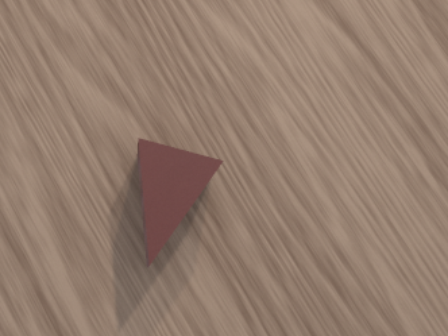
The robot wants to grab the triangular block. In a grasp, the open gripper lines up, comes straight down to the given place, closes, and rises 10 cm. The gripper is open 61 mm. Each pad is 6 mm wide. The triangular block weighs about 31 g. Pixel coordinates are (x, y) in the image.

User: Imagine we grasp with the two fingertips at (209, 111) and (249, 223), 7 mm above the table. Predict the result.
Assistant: The fingers miss it, and close on air.
